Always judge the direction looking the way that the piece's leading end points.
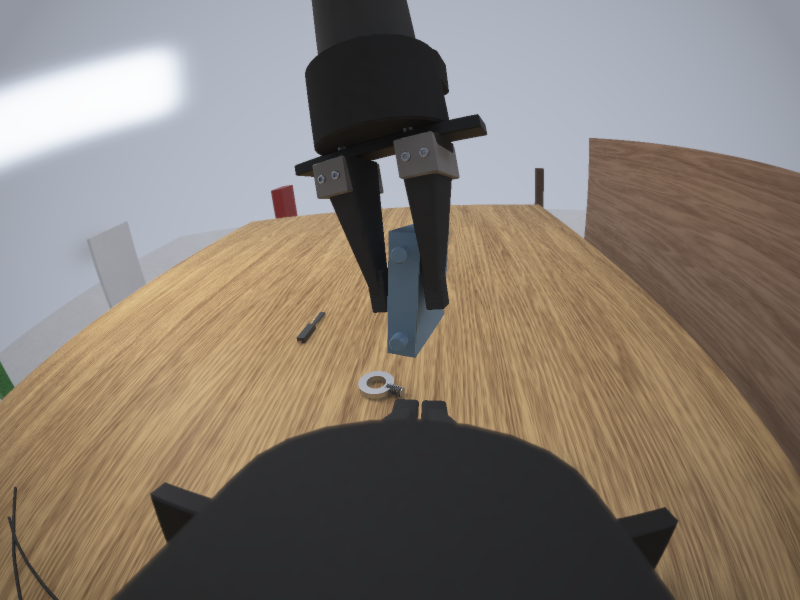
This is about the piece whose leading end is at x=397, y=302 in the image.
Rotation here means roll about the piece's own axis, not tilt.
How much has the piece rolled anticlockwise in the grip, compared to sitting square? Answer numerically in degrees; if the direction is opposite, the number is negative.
12
